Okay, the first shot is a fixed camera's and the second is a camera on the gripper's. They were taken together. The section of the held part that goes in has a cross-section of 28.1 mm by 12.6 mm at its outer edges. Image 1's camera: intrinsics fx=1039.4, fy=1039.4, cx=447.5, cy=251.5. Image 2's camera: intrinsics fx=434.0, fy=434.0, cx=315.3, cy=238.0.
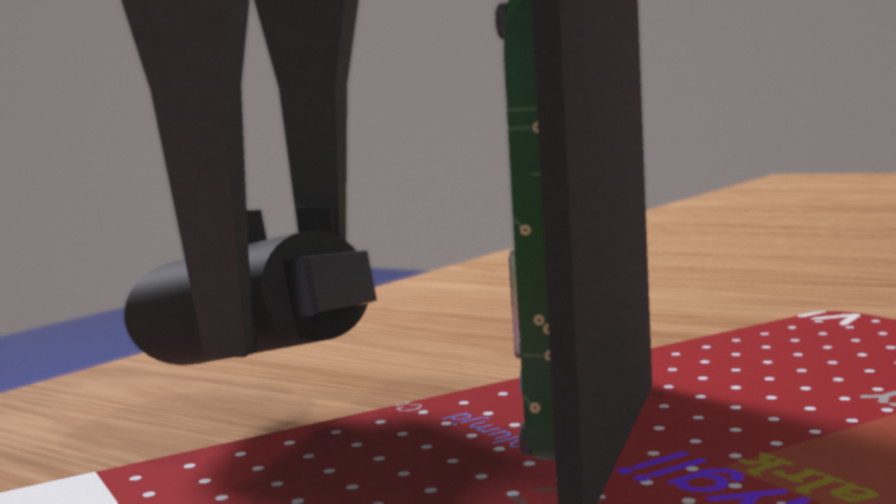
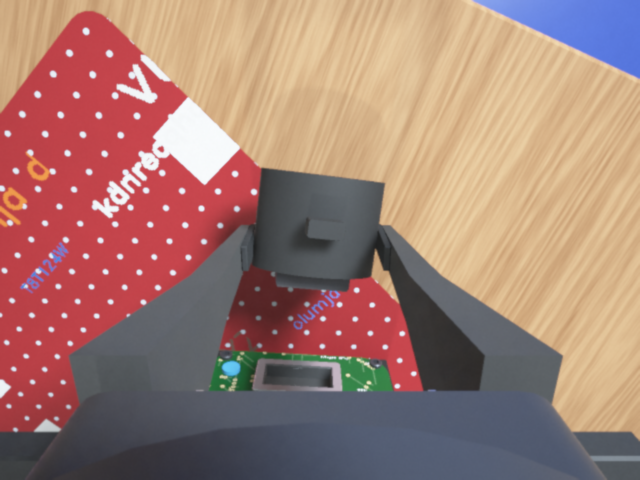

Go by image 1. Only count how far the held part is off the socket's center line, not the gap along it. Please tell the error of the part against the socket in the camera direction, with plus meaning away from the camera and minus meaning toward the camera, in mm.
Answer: +2 mm
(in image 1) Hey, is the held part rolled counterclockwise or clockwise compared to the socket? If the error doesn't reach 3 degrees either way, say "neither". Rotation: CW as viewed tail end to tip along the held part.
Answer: counterclockwise
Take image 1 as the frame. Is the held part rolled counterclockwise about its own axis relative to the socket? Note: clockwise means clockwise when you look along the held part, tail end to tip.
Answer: yes
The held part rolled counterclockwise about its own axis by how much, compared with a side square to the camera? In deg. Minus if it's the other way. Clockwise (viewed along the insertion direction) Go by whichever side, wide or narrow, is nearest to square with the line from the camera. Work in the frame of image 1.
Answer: 1
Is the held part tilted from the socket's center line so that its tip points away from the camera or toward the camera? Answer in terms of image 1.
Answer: toward
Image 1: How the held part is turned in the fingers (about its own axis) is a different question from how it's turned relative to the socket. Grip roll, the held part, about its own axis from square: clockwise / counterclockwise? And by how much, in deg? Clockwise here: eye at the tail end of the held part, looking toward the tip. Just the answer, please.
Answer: counterclockwise, 8 degrees
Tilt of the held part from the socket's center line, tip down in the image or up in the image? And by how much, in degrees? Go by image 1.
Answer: up, 10 degrees
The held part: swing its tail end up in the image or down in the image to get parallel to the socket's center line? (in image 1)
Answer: up
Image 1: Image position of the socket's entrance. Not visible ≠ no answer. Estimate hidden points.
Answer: x=533, y=287
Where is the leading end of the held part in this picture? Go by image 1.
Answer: x=344, y=279
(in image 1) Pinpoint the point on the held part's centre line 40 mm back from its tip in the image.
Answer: x=202, y=309
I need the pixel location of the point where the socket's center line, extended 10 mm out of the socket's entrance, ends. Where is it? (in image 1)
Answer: x=487, y=287
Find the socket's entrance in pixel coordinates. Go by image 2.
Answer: x=298, y=375
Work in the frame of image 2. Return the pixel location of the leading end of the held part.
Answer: x=310, y=284
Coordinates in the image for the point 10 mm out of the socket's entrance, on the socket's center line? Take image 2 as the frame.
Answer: x=299, y=355
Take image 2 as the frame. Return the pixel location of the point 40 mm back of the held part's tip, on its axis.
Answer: x=323, y=183
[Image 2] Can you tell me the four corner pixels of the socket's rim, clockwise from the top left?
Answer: x=267, y=364, x=330, y=367, x=331, y=386, x=263, y=383
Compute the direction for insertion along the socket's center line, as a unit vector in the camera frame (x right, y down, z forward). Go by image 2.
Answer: [-0.07, 0.94, 0.34]
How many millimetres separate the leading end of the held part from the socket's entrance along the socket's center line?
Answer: 44 mm
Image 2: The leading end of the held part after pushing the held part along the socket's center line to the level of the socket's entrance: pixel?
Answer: x=304, y=377
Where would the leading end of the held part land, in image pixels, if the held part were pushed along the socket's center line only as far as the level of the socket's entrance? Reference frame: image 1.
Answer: x=535, y=278
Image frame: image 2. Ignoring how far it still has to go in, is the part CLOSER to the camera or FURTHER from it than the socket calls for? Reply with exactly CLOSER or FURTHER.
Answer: CLOSER
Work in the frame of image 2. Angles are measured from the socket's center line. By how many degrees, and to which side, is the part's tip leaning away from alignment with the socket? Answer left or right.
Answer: 3 degrees, left
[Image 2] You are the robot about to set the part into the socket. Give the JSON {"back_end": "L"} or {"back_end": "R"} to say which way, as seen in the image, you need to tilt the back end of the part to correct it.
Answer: {"back_end": "L"}
